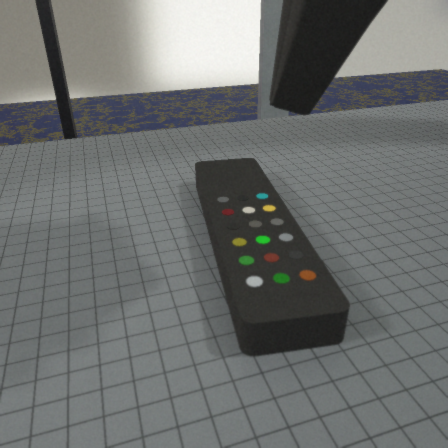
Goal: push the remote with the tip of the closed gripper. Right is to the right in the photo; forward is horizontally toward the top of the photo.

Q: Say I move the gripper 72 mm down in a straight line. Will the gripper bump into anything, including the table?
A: Yes.
